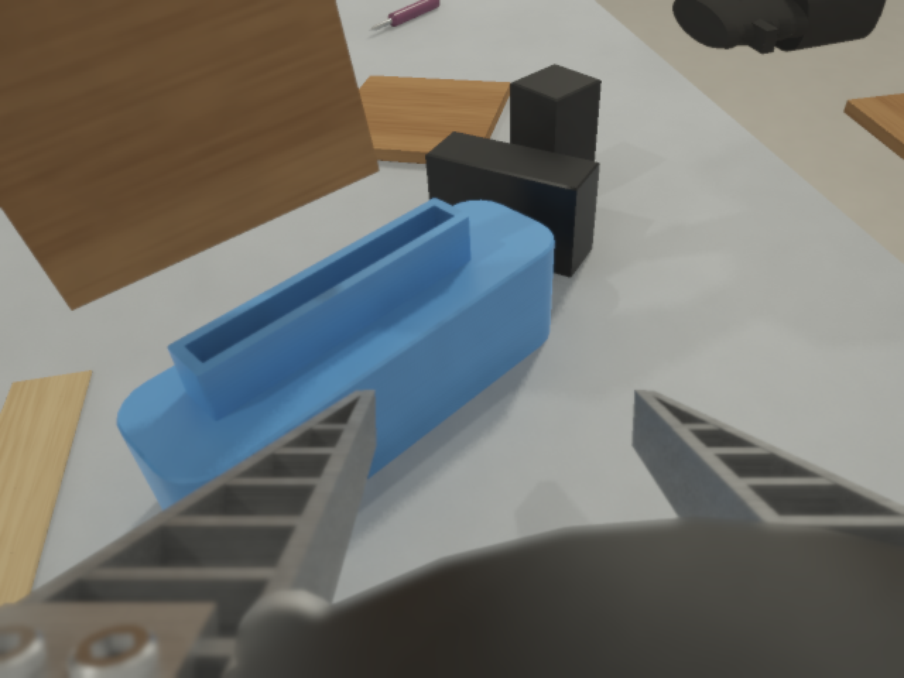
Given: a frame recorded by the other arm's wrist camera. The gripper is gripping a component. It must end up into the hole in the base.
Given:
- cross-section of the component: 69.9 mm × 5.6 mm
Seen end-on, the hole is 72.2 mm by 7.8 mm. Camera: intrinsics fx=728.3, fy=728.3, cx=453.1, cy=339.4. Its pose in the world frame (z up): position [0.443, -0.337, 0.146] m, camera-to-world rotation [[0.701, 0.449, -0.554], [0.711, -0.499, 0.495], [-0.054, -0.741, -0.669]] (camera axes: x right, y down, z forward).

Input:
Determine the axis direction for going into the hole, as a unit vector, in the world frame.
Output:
[0.00, 0.00, -1.00]
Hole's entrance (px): [332, 274]
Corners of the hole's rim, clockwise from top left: [183, 346], [434, 205], [455, 215], [202, 363]
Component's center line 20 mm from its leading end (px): [194, 147]
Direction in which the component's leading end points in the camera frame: [0.16, 0.72, 0.68]
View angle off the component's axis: 60°
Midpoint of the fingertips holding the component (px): [130, 3]
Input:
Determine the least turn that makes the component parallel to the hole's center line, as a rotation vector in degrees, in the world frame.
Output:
[-5, 3, 0]
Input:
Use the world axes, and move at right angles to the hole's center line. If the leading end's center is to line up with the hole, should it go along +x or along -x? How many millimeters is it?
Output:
10.4 mm +x
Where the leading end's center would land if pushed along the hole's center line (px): [249, 288]
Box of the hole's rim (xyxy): [183, 205, 455, 363]
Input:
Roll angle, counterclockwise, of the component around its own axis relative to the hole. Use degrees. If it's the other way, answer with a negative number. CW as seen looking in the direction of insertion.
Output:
-12
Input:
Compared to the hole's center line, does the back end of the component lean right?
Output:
No
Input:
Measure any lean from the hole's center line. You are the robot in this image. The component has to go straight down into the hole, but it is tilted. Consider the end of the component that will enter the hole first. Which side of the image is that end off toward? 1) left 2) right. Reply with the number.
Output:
2
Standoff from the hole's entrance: 15.3 mm
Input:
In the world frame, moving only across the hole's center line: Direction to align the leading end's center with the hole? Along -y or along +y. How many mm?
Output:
15.7 mm +y
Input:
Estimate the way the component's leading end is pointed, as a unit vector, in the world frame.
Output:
[0.06, 0.09, -0.99]
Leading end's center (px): [232, 231]
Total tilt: 6°
